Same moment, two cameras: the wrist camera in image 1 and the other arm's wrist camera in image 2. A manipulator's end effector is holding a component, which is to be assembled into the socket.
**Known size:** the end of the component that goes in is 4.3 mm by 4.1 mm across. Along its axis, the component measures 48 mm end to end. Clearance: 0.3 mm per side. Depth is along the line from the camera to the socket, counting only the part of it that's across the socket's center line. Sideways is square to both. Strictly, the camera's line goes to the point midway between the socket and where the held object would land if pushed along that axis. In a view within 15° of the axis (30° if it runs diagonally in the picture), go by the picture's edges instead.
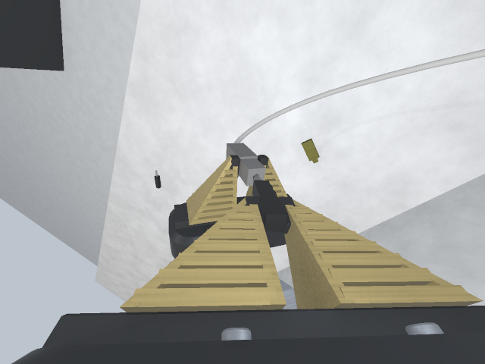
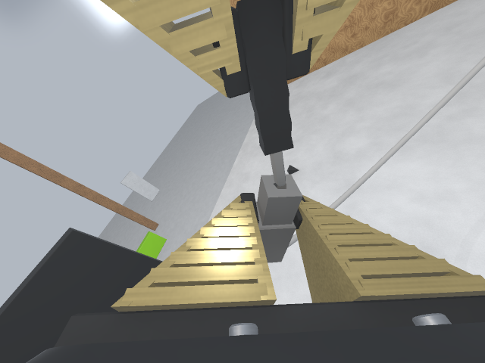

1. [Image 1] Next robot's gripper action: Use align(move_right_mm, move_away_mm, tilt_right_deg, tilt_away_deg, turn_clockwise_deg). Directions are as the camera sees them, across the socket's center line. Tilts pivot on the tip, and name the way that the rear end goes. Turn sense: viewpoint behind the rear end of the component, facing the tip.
align(0.1, -0.2, 7, 17, 0)
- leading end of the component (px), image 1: [256, 177]
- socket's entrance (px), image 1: [256, 177]
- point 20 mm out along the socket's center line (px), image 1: [270, 194]
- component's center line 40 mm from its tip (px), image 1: [270, 211]
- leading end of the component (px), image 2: [281, 184]
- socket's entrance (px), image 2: [280, 184]
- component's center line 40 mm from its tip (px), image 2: [261, 51]
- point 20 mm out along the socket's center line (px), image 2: [293, 133]
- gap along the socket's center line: 0.6 mm
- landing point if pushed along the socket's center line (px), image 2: [280, 185]
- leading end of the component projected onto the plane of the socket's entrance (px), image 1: [256, 177]
